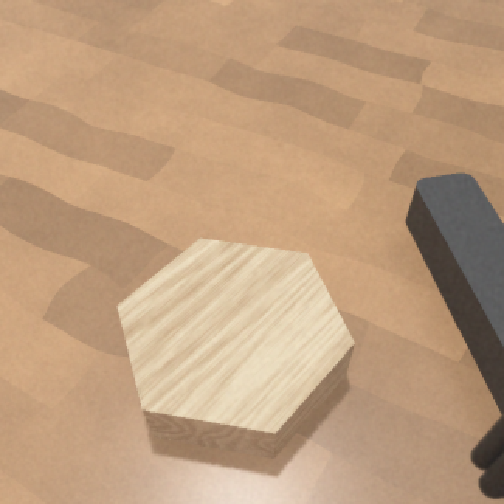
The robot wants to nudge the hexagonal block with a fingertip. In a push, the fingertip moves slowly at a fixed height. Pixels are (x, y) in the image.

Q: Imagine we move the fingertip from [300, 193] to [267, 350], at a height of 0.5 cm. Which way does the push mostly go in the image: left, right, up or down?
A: down

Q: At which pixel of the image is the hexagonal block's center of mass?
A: [234, 340]

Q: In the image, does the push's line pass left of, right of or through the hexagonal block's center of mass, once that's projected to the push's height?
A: Right of it

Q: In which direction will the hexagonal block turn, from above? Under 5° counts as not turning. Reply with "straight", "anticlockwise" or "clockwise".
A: clockwise
